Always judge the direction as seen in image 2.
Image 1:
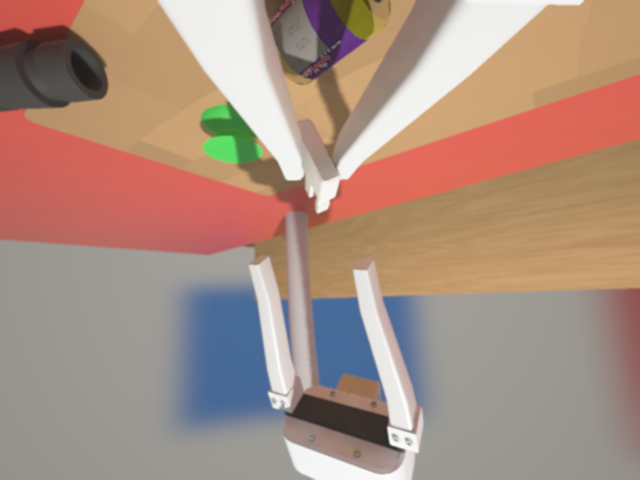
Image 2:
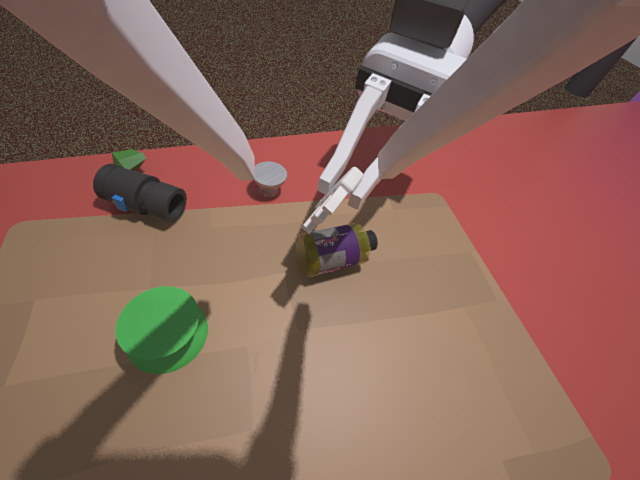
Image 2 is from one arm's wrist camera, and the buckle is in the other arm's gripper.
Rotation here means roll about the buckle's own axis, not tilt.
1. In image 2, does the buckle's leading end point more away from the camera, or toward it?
Toward
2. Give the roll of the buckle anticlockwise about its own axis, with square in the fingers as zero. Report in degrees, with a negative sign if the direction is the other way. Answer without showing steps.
-23
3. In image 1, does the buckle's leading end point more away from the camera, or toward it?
Away
